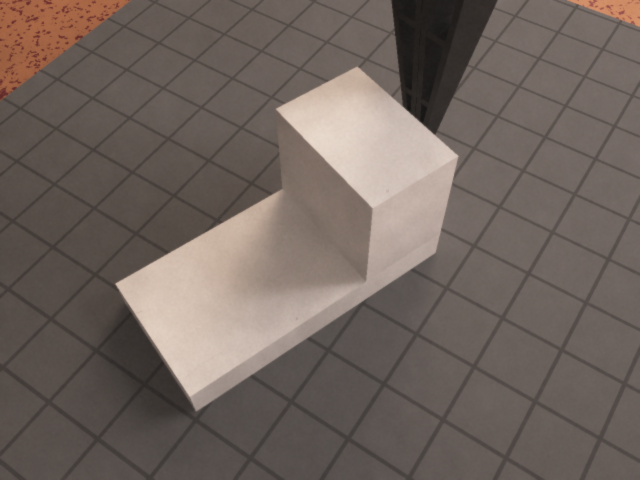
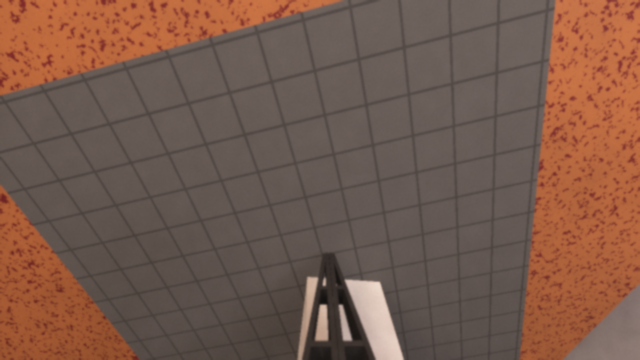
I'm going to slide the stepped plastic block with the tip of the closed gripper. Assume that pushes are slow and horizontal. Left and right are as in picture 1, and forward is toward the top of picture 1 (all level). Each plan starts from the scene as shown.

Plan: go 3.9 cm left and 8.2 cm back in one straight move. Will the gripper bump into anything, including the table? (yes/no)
yes

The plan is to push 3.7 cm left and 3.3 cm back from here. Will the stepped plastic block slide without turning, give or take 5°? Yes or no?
No

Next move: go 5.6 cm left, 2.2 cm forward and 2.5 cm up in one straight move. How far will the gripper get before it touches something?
All the way

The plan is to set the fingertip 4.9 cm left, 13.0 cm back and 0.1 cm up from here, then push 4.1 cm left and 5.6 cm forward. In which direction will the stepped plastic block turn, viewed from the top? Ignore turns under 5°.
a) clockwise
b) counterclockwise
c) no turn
a

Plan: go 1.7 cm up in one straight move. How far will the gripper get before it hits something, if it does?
All the way

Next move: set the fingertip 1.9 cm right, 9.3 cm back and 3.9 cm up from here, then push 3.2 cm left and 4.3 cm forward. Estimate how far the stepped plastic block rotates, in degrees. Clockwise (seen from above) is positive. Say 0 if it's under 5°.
-7

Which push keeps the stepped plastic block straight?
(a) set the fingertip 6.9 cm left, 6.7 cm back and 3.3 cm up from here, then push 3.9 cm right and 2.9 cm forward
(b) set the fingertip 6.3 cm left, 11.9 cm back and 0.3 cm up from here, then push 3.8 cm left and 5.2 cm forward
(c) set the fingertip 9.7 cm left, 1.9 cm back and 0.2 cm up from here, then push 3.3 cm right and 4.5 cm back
(a)

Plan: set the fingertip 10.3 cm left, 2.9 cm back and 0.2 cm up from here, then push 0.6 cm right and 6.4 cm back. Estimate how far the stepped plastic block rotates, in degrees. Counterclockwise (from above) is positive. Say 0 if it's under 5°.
20

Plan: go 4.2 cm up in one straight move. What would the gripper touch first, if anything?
Nothing

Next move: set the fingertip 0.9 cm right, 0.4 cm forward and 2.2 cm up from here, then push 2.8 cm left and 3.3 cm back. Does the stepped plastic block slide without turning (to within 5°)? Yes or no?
Yes

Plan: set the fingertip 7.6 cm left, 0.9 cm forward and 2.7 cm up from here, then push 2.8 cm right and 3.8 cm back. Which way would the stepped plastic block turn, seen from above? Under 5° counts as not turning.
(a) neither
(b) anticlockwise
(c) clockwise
a
